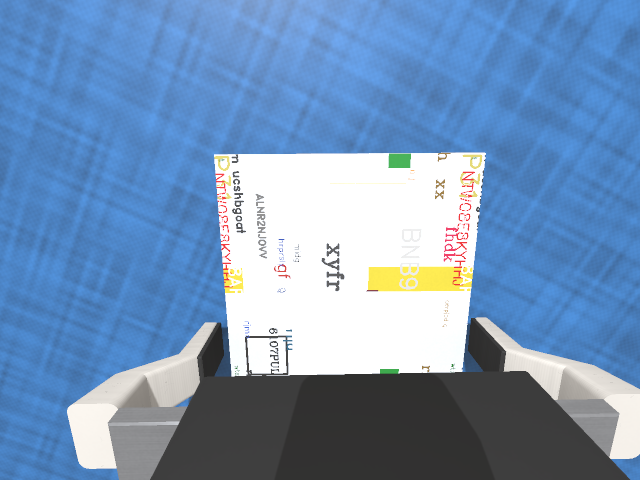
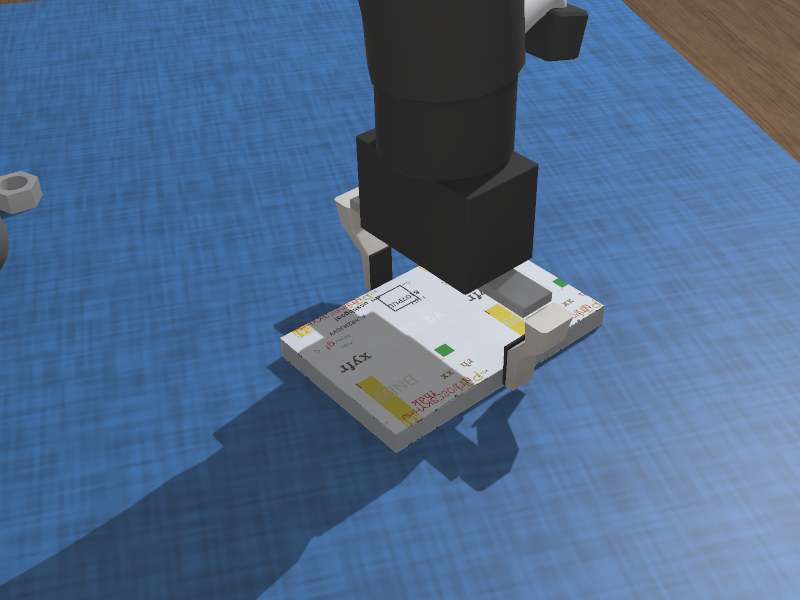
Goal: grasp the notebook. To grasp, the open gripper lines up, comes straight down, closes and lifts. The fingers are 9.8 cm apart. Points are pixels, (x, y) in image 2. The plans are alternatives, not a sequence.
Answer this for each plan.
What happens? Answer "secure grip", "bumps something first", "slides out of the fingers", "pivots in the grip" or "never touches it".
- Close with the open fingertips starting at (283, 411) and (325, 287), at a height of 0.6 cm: slides out of the fingers
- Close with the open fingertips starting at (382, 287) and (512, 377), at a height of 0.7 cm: secure grip
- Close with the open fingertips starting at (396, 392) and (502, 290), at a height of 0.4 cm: bumps something first
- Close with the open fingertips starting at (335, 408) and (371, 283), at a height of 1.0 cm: slides out of the fingers
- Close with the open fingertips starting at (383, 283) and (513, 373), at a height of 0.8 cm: secure grip
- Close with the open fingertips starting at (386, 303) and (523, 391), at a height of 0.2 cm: bumps something first
